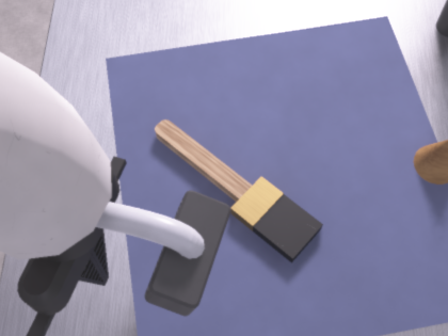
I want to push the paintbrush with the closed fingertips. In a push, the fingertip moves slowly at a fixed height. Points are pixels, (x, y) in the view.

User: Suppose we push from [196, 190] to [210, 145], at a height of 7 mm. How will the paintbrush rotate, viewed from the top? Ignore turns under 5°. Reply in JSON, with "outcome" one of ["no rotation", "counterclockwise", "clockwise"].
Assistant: {"outcome": "clockwise"}
